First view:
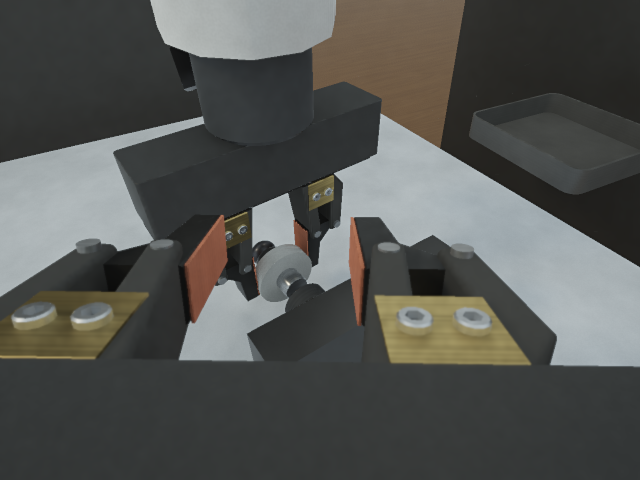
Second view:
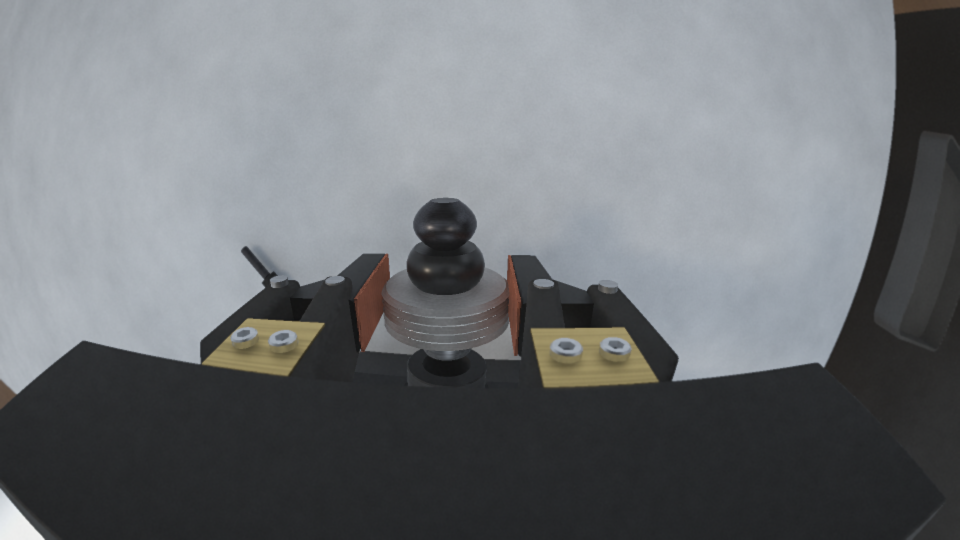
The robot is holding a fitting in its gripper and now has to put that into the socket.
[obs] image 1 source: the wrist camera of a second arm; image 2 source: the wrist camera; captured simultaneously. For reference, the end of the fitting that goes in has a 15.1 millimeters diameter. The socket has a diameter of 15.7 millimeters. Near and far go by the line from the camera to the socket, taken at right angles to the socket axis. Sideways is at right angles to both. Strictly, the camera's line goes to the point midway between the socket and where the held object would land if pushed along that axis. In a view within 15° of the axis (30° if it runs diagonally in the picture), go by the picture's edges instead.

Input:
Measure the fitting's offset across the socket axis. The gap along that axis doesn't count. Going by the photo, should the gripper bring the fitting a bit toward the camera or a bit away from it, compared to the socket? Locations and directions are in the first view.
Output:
A bit away from the camera, 2.9 mm.
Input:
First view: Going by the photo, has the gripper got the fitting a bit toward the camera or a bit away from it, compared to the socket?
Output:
A bit toward the camera, 2.9 mm.
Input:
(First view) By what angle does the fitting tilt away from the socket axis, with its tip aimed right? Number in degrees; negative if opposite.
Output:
1
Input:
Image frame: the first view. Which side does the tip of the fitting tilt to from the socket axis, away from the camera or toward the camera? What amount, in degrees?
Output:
away, 3 degrees
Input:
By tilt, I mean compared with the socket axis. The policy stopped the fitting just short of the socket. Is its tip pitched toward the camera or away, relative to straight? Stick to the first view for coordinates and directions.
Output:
Its tip is pitched away from the camera.
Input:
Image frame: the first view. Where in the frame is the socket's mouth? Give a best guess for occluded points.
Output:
(303, 300)
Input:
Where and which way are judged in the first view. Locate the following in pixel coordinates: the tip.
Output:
(296, 288)
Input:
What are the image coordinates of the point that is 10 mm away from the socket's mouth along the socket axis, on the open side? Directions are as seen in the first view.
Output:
(294, 290)
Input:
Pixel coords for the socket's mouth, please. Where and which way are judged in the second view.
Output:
(446, 363)
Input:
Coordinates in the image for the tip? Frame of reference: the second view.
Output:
(447, 347)
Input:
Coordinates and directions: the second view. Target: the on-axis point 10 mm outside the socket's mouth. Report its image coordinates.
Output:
(447, 336)
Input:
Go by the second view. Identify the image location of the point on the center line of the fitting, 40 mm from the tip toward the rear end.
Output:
(444, 218)
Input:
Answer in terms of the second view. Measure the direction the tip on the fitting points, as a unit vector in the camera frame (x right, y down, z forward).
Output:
[-0.01, 0.93, 0.37]
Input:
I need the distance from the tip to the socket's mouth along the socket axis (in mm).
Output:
8.0 mm
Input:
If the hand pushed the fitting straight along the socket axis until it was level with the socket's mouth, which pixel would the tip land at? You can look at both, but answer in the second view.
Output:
(447, 368)
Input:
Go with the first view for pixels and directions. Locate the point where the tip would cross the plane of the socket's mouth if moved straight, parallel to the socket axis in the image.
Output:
(304, 296)
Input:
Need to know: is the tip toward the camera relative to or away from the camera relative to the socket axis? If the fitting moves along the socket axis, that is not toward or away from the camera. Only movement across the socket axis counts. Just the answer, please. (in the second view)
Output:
toward
